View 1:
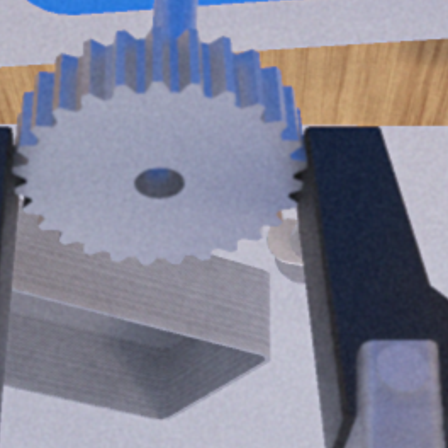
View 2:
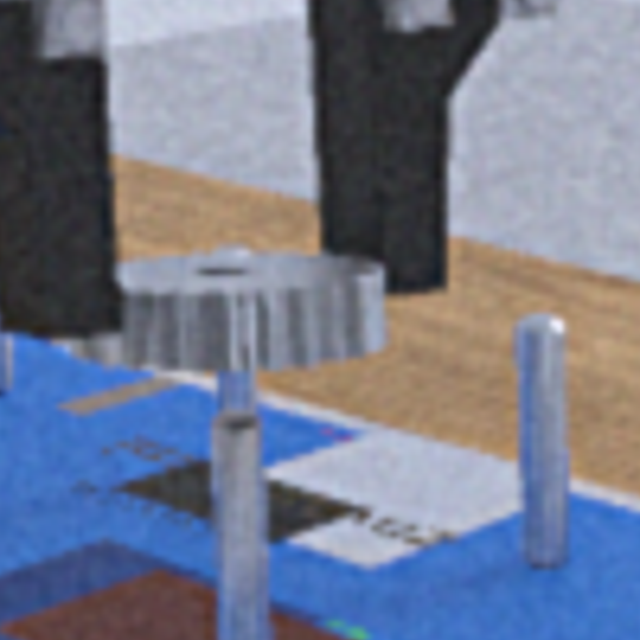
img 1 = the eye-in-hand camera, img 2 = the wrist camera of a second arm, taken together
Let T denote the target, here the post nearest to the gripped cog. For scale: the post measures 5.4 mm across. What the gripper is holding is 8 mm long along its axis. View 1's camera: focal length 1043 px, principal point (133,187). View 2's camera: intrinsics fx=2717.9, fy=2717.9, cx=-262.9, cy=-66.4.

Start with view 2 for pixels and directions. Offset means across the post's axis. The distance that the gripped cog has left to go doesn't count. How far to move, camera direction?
1.4 mm away from the camera.

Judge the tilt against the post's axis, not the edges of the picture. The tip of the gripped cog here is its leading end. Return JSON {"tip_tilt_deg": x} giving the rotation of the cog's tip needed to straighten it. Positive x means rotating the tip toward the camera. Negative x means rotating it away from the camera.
{"tip_tilt_deg": -7}

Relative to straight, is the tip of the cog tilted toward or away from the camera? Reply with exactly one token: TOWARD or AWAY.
TOWARD

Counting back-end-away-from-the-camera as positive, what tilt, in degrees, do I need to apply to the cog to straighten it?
-7 degrees
